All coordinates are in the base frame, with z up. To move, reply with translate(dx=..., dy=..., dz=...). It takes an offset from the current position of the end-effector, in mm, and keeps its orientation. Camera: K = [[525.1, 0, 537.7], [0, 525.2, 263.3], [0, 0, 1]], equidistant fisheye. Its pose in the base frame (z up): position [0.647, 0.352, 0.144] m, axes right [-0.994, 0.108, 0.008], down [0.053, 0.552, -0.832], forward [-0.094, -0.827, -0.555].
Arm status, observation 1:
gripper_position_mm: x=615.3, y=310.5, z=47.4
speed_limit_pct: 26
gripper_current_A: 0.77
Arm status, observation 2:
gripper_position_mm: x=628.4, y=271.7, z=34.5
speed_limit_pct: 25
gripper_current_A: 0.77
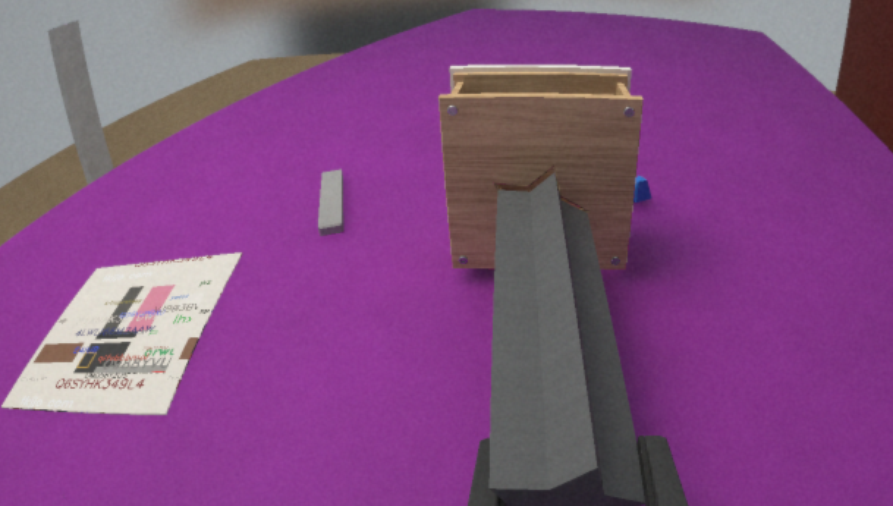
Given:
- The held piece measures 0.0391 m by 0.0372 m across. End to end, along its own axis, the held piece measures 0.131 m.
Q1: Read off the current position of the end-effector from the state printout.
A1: x=628.4, y=271.7, z=34.5
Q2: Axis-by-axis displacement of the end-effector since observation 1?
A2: x=13.1, y=-38.8, z=-12.9
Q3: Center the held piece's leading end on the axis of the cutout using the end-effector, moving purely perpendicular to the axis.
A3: translate(dx=0.7, dy=-0.1, dz=-2.4)
